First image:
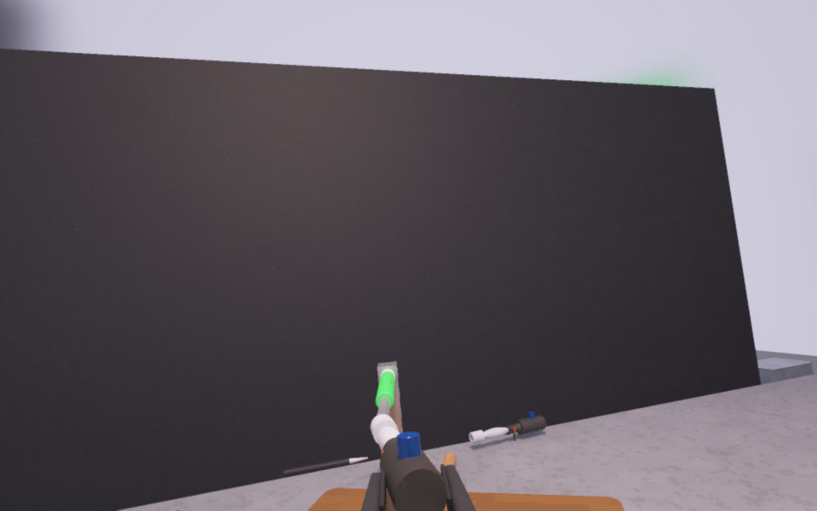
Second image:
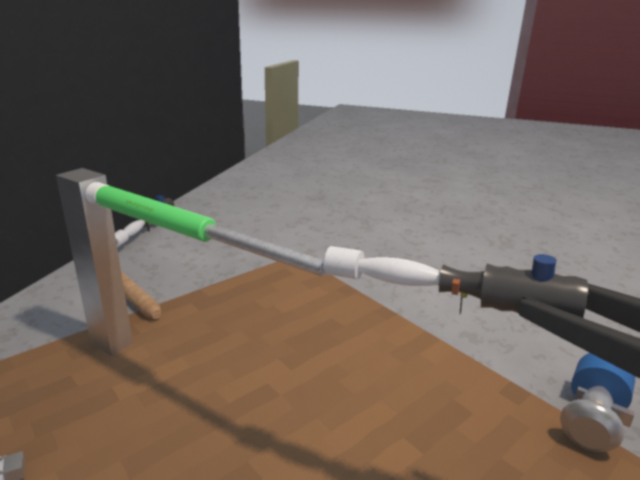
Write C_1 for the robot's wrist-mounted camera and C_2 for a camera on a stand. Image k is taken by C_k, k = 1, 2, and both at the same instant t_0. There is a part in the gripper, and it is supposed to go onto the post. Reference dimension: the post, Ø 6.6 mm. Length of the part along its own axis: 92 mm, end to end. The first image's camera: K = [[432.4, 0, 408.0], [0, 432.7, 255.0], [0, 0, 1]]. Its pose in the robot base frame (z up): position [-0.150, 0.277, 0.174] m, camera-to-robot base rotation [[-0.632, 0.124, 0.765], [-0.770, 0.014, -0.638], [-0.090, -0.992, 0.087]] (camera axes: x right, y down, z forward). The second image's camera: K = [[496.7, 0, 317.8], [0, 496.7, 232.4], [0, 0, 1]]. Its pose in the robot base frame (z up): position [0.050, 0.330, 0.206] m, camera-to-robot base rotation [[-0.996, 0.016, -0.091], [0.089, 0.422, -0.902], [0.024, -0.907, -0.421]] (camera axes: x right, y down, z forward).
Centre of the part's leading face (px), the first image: [382, 426]
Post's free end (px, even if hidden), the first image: [380, 434]
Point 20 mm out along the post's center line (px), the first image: [379, 449]
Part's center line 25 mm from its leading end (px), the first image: [389, 438]
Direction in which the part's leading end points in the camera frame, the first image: [-0.18, 0.17, 0.97]
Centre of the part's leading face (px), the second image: [328, 260]
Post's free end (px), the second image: [324, 269]
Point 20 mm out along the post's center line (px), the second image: [368, 283]
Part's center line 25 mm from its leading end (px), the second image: [388, 270]
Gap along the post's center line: 1.1 mm
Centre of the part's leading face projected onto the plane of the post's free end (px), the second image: [326, 259]
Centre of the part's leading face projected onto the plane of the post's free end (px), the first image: [382, 425]

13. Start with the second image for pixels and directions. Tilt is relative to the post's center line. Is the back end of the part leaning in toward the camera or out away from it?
away

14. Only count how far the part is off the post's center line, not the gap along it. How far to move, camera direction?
1.2 mm away from the camera.

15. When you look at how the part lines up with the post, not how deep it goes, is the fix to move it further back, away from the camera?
Yes

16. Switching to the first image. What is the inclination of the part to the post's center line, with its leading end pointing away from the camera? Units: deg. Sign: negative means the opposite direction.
+5.7

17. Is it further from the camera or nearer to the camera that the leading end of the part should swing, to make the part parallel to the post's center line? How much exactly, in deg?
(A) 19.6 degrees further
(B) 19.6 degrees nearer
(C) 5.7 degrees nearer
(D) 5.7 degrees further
C
